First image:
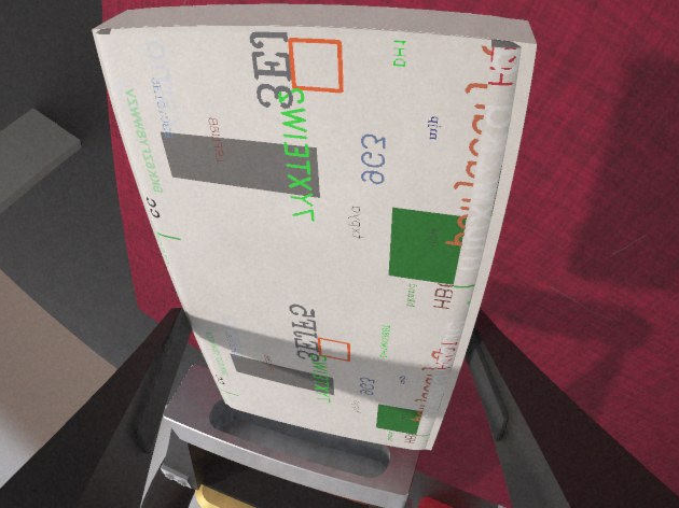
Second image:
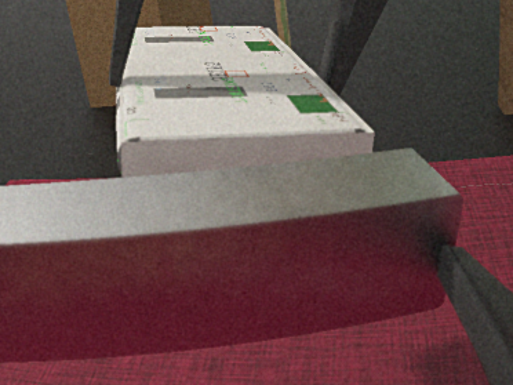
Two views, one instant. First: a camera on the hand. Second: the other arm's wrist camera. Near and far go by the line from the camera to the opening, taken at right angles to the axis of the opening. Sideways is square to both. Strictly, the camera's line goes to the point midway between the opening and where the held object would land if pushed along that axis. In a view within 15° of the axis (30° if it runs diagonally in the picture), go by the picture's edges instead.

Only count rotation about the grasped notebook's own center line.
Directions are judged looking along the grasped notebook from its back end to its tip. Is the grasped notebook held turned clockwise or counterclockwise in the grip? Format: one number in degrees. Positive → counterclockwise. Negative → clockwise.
-17
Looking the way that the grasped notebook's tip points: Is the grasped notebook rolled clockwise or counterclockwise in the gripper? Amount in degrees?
17° clockwise
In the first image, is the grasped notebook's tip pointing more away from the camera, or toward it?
away
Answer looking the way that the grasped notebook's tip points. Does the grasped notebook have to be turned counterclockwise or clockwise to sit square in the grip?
counterclockwise
